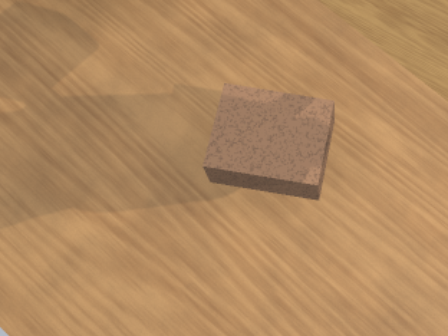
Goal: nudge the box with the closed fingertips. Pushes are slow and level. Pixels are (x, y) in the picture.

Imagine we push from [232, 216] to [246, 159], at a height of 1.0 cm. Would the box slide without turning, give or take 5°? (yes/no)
no
